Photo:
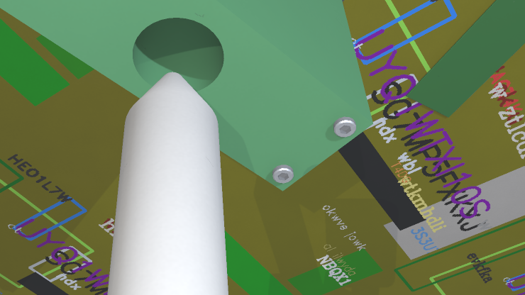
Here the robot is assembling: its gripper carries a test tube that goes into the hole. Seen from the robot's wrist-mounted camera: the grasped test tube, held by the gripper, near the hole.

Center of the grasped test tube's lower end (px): (172, 81)
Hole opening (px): (178, 57)
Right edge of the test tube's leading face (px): (183, 81)
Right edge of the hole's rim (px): (223, 61)
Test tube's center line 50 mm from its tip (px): (169, 236)
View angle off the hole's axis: 35°
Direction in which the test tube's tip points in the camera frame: [-0.05, -0.68, 0.73]
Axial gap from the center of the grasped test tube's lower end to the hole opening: 10 mm
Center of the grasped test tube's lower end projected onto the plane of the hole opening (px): (174, 57)

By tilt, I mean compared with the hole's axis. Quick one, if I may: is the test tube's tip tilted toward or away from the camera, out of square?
Away

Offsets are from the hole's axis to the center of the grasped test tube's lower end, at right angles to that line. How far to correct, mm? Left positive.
-1 mm

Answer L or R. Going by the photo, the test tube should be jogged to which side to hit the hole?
R

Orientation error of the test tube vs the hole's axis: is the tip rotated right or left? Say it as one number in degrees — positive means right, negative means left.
-2

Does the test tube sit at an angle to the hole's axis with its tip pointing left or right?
Left
